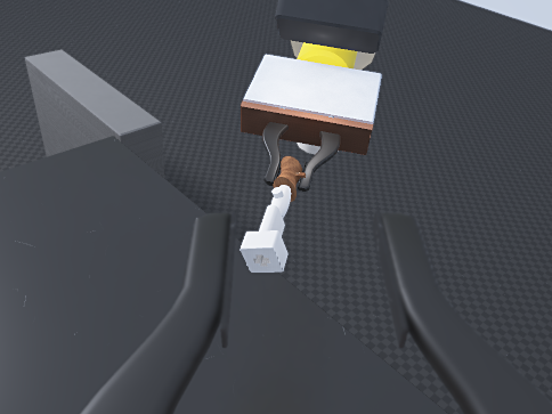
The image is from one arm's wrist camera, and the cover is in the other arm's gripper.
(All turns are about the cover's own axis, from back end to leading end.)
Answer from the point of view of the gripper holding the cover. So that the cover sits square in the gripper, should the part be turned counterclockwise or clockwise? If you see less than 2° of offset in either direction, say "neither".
Counterclockwise
